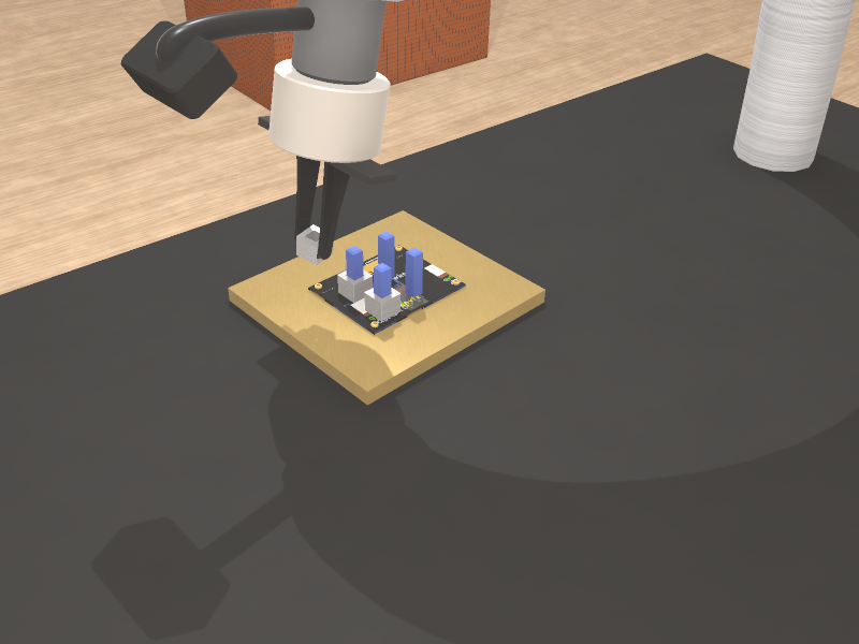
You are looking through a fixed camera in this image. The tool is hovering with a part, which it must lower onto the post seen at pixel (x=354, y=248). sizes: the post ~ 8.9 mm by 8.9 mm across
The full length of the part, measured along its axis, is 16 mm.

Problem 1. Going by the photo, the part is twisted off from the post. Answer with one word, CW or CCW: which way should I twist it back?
CW
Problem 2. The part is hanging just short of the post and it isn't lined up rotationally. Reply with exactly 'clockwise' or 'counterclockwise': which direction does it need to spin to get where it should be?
clockwise
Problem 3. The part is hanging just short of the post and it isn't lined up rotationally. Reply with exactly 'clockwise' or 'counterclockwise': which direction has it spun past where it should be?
counterclockwise
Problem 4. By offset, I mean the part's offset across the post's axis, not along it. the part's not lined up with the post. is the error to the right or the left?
to the left
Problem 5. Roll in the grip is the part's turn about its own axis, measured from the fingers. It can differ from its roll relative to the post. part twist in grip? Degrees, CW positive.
-12.9°
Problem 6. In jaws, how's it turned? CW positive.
-12.9°
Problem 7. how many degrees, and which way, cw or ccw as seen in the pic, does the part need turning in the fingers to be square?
12.9° cw
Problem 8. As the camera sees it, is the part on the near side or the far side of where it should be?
the near side
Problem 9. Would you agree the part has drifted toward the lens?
Yes
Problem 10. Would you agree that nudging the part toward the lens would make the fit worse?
Yes
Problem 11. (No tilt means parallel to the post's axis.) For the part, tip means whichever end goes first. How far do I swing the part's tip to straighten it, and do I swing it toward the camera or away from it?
5.1°, toward the camera
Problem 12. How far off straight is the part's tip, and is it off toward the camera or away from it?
5.1°, away from the camera
